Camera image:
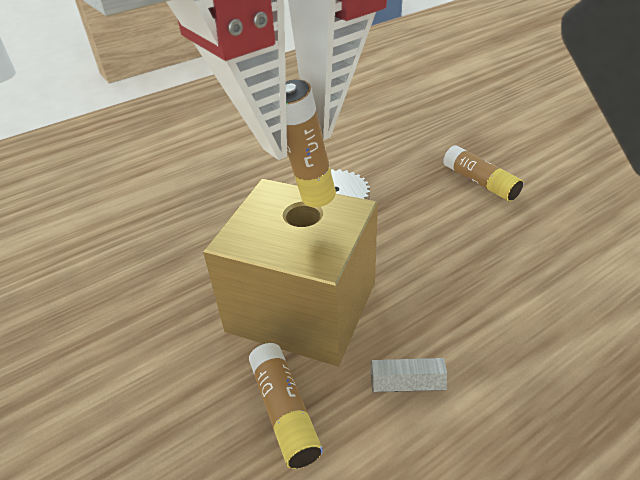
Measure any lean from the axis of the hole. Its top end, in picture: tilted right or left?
left
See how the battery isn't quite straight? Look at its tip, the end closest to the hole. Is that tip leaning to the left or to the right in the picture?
Right
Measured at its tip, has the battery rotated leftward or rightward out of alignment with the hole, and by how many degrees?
Rightward, 9°
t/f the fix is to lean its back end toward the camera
false
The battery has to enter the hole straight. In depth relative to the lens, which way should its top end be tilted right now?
Away from the lens
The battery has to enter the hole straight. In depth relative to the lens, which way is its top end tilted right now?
Toward the lens
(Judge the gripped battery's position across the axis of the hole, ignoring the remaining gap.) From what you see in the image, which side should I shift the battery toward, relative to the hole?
The left
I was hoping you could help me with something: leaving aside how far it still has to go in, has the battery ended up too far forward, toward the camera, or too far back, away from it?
forward
